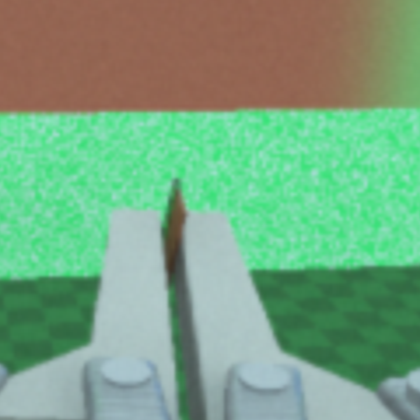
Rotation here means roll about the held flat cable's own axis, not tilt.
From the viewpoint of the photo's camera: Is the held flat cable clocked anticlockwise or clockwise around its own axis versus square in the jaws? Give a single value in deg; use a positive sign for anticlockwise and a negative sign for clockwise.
-10
